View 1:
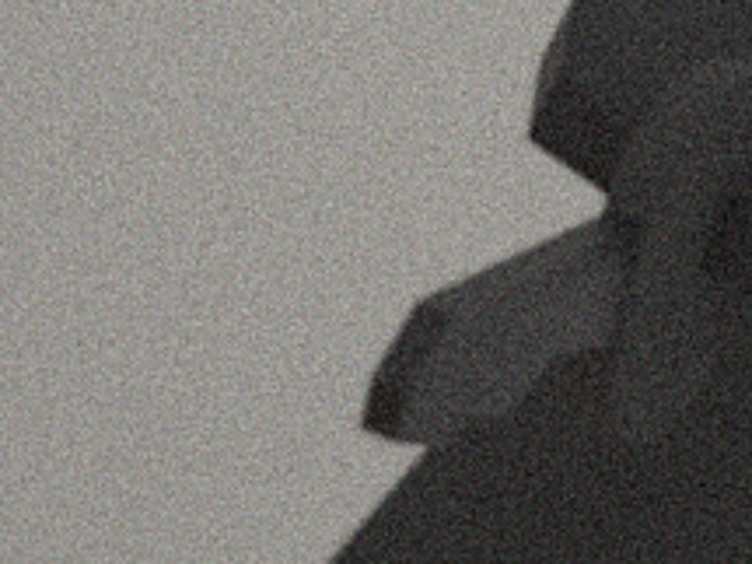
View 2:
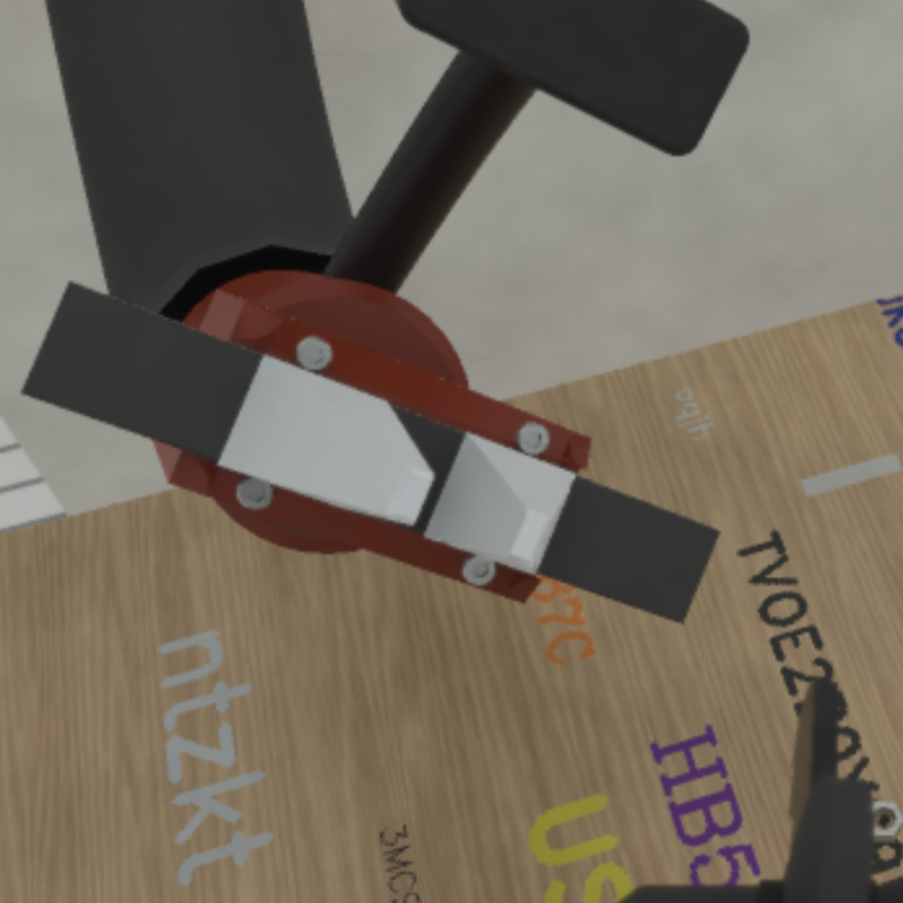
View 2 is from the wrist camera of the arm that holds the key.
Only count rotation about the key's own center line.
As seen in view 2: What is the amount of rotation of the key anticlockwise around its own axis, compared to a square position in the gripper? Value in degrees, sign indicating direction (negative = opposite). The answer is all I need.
-15

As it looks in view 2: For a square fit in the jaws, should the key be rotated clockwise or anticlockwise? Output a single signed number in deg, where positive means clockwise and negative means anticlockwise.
-15

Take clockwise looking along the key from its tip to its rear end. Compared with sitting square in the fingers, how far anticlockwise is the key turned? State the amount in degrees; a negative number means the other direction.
15

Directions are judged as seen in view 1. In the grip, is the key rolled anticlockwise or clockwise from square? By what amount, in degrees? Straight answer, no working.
anticlockwise, 15°
